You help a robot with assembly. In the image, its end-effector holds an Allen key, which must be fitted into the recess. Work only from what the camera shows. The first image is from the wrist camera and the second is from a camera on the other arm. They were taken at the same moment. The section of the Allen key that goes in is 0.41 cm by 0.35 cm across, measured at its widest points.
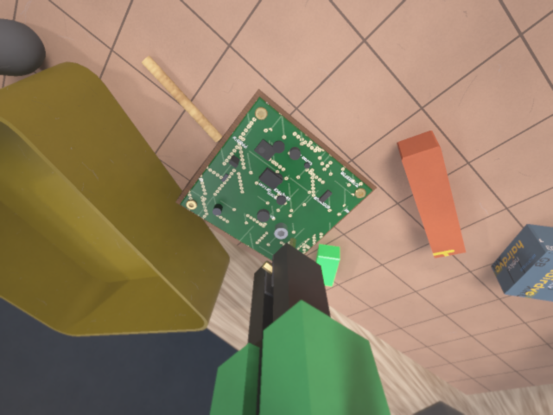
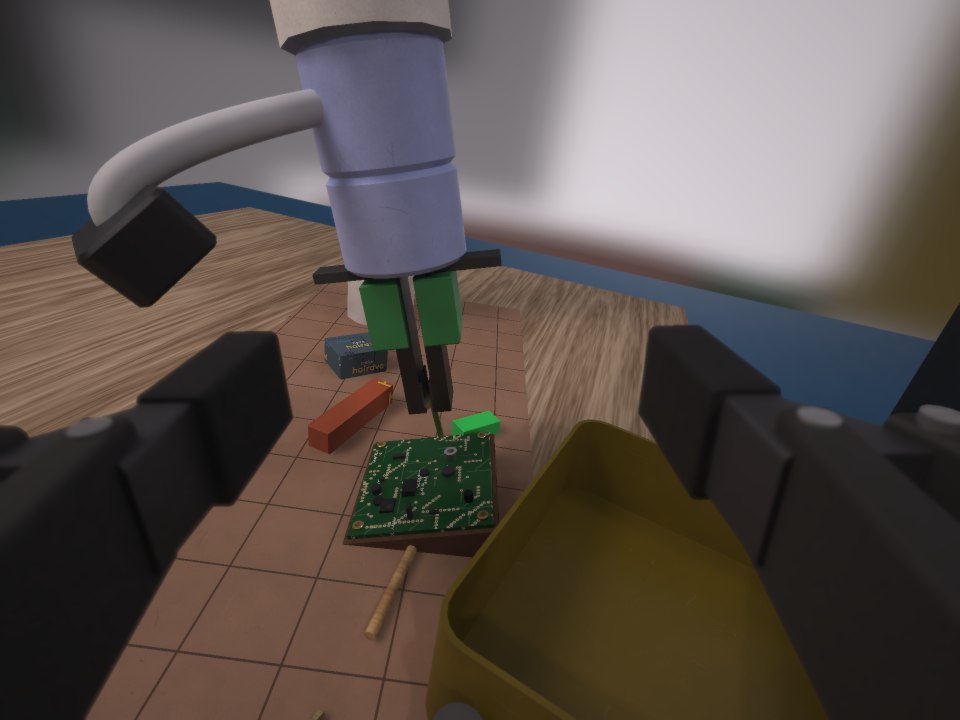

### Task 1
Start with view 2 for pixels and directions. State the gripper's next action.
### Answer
Tilt the Allen key's tail end 3° right and 10° farther from the camera, pivoting on its leading end. Move the Allen key 4.1 mm right and 5.7 mm closer to the camera. Then slide it straight in.

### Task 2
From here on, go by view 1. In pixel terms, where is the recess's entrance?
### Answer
[281, 233]

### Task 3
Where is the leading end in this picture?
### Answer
[293, 240]

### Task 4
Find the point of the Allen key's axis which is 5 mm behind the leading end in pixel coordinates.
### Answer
[292, 244]

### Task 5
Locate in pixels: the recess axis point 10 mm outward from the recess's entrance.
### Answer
[281, 243]

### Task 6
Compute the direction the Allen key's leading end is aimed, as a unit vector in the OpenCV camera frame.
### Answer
[0.11, -0.37, 0.92]

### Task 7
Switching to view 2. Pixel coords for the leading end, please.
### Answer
[441, 436]

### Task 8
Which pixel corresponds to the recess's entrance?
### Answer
[450, 450]

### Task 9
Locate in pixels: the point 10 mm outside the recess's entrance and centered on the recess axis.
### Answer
[448, 438]

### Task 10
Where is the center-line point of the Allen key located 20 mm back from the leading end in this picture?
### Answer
[435, 414]

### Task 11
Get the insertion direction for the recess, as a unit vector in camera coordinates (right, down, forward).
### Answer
[0.10, 0.89, 0.45]

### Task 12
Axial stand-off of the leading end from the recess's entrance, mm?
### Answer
8.0 mm

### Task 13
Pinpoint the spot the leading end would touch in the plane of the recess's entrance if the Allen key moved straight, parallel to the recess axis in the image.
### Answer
[443, 446]

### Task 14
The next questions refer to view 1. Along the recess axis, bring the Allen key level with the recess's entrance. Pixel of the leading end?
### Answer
[292, 232]

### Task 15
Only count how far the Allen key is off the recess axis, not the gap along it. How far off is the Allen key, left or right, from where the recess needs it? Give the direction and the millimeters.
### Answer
7.0 mm right
